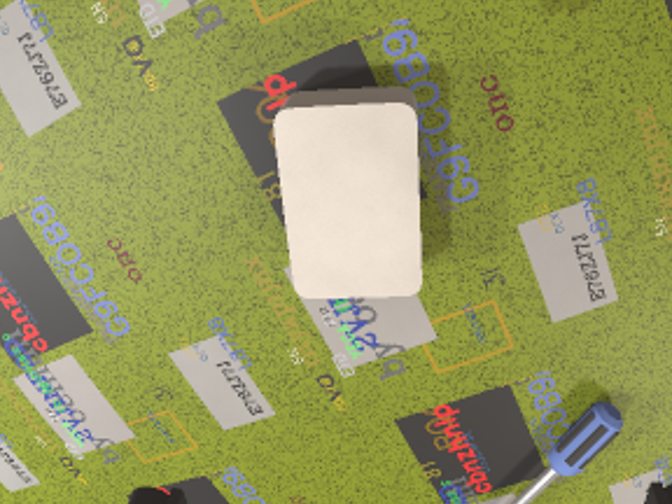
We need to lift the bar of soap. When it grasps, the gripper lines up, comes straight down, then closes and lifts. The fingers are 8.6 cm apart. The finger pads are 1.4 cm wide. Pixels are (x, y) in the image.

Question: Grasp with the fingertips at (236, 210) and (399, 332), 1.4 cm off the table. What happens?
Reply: It slips out as the fingers close.
